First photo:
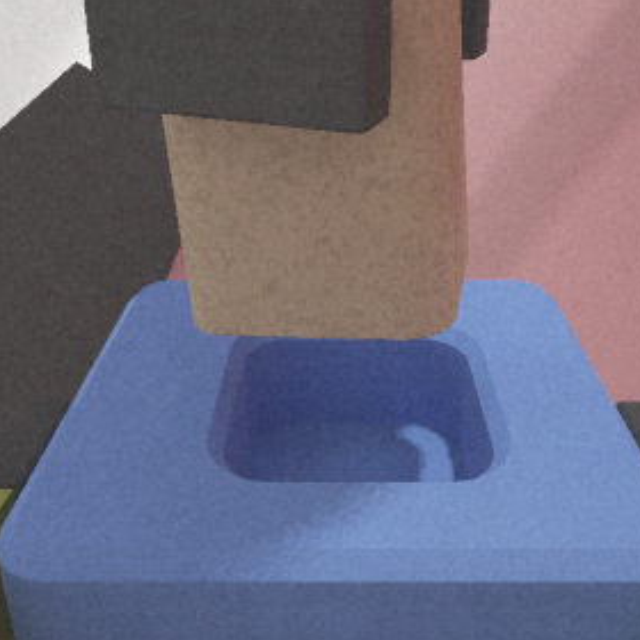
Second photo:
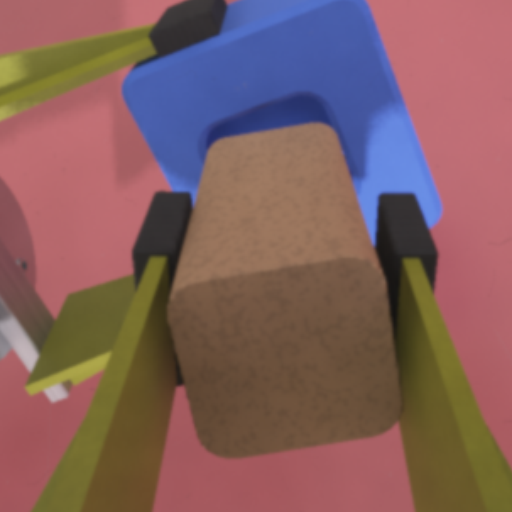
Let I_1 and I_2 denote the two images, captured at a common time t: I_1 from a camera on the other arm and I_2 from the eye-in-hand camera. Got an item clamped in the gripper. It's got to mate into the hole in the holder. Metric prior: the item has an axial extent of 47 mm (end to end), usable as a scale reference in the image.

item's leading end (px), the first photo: (341, 284)
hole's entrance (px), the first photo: (357, 388)
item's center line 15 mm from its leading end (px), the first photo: (329, 154)
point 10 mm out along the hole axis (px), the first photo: (357, 313)
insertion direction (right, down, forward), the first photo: [0.00, 0.93, 0.37]
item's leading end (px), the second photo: (280, 191)
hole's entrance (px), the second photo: (280, 167)
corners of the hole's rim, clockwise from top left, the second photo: (196, 135), (316, 90), (361, 197), (247, 236)
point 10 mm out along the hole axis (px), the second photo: (280, 191)
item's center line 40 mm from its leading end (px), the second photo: (286, 323)
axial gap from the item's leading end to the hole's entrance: 13 mm
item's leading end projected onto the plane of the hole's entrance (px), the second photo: (280, 159)
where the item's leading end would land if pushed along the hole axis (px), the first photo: (341, 384)

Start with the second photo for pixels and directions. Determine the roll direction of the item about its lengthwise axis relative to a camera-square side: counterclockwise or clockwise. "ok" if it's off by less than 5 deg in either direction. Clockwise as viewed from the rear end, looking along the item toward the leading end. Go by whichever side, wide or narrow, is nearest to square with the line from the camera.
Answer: counterclockwise

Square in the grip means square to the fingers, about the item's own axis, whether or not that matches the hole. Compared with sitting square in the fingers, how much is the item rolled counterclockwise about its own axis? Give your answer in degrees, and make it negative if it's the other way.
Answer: +10

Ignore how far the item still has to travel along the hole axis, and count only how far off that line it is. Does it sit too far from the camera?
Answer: No.

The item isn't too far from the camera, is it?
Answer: No, it isn't.

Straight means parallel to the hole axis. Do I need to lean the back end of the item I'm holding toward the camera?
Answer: No.

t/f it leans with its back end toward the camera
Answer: true

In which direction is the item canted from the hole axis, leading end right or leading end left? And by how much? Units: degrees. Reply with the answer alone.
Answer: left, 2 deg

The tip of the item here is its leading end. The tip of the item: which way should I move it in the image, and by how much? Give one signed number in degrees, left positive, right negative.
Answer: -2°

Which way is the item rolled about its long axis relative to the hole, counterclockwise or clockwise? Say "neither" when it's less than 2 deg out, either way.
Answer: clockwise

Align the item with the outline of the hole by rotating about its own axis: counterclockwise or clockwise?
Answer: counterclockwise

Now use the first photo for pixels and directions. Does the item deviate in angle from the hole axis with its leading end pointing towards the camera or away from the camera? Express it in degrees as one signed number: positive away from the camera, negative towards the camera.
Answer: -4

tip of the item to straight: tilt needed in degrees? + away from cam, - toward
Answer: +4°
